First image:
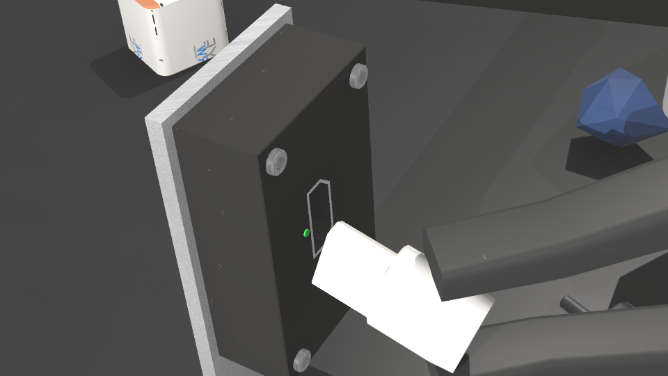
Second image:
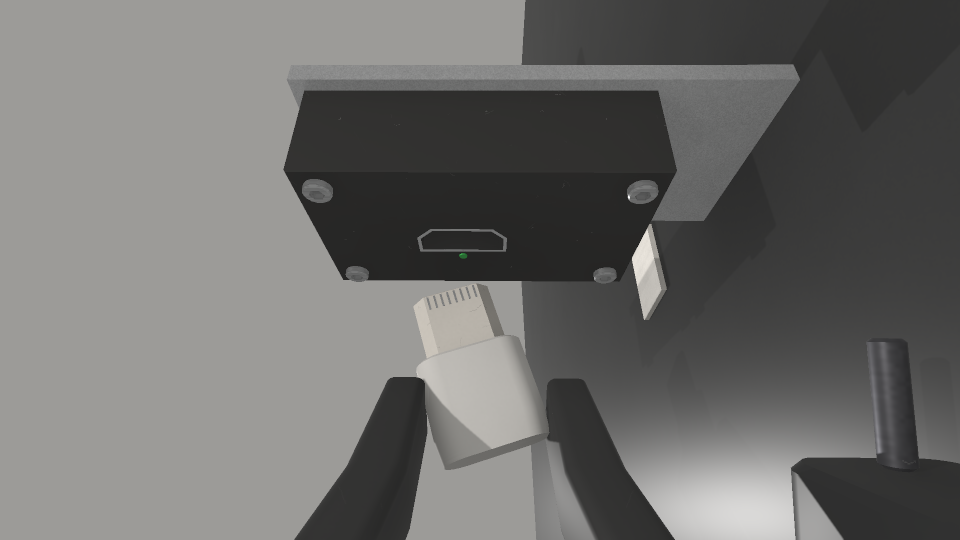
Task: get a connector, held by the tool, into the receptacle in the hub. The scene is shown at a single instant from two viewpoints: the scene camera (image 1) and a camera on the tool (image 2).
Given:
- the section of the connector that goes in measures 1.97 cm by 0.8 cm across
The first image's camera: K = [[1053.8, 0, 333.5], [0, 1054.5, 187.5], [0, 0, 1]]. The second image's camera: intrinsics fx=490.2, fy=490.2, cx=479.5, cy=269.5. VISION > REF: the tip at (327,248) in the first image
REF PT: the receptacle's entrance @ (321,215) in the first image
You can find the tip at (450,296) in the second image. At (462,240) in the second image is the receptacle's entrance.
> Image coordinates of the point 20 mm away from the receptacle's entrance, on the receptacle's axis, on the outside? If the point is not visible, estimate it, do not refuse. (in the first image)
(391,240)
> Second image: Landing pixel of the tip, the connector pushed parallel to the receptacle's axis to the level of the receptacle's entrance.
(452,264)
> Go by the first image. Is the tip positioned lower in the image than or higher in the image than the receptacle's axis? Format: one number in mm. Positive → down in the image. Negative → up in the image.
7.0
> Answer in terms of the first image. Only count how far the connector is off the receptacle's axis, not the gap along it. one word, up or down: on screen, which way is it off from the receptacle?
down
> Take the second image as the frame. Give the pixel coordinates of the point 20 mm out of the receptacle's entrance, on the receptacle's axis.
(459,315)
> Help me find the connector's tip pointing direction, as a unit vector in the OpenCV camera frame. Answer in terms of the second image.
[-0.29, -0.83, 0.48]
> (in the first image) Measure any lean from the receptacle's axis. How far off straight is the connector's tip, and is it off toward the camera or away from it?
14.2°, toward the camera
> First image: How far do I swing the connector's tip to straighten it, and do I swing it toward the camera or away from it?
14.2°, away from the camera
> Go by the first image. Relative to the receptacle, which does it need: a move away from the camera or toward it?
away
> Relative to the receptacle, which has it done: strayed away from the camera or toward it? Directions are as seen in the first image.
toward
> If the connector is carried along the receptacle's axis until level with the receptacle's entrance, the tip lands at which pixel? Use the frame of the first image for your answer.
(293,235)
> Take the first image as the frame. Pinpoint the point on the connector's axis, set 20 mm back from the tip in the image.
(399,292)
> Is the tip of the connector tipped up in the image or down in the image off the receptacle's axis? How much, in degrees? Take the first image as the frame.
up, 10.7°
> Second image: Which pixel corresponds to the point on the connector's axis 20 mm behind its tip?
(472,368)
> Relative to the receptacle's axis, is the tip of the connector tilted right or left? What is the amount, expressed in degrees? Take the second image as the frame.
left, 17.5°
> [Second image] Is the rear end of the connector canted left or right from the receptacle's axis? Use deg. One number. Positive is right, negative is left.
17.5
